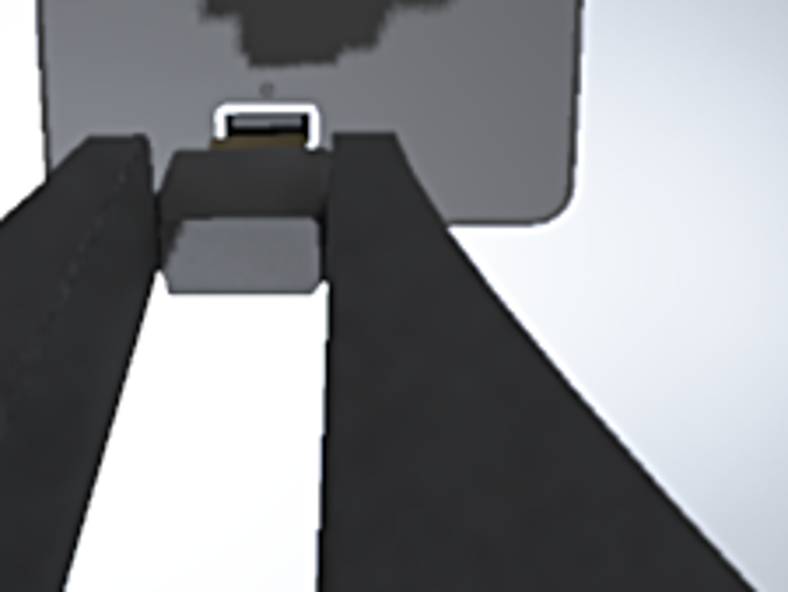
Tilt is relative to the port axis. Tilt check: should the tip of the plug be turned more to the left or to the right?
left
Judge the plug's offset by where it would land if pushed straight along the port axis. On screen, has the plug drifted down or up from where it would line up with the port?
Up
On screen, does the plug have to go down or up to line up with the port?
Down
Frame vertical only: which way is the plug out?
Toward the top
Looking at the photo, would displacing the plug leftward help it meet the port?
No
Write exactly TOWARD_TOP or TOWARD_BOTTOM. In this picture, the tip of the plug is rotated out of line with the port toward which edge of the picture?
TOWARD_TOP
